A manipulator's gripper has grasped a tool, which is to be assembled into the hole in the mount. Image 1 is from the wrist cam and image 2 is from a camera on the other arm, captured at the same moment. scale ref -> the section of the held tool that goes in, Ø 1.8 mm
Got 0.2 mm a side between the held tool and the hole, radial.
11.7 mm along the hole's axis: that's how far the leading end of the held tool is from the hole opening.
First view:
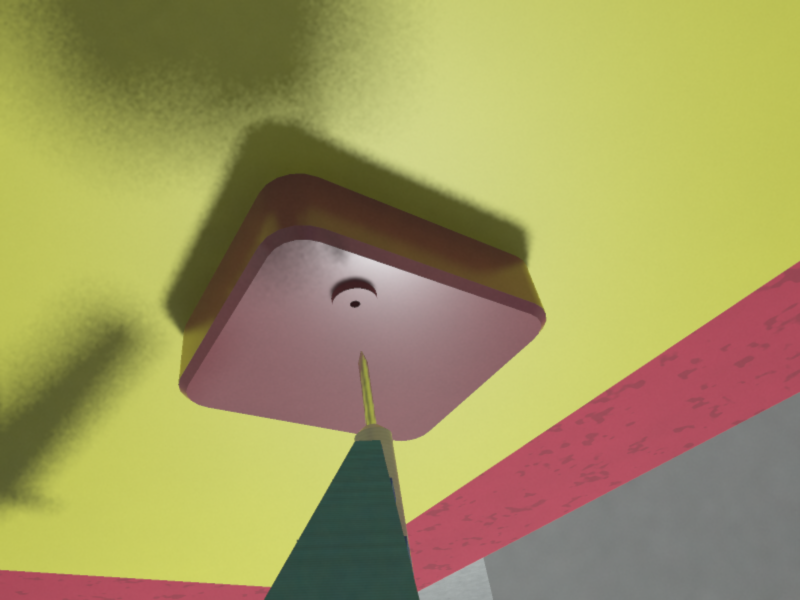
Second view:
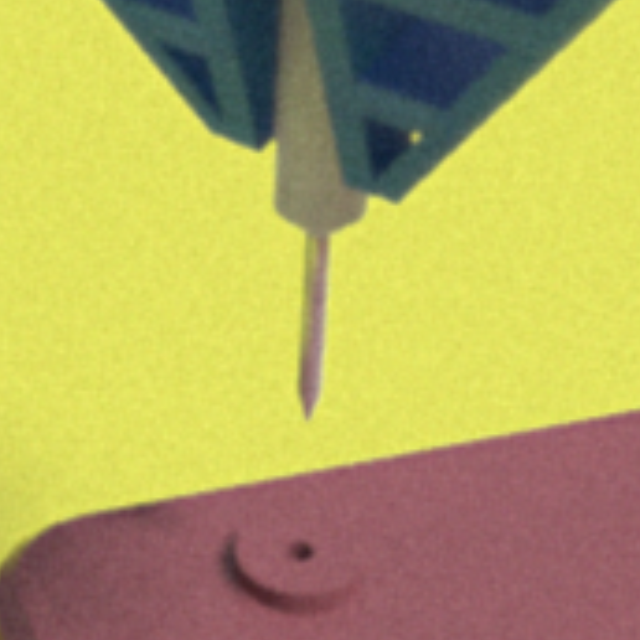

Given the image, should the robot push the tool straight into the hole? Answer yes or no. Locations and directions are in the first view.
Yes. It's lined up and straight, so push it straight in.
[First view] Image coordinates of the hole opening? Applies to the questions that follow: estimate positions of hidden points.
(355, 304)
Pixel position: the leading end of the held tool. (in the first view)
(361, 351)
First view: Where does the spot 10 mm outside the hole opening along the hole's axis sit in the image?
(360, 343)
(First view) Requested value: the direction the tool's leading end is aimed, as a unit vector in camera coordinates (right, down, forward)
[-0.15, -0.74, 0.65]
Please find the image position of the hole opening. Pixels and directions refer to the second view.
(299, 551)
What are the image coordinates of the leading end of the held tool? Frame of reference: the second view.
(307, 421)
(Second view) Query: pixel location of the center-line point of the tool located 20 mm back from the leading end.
(321, 178)
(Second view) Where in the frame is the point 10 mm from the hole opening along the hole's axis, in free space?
(306, 441)
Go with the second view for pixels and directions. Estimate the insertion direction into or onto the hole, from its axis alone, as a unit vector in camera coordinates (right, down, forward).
[0.00, 0.86, 0.51]
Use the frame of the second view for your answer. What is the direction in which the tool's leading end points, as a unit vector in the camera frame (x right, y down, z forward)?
[0.00, 0.86, 0.51]
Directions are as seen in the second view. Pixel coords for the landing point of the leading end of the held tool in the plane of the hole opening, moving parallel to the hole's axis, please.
(299, 551)
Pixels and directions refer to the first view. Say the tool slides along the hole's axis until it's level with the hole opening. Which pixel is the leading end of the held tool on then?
(354, 304)
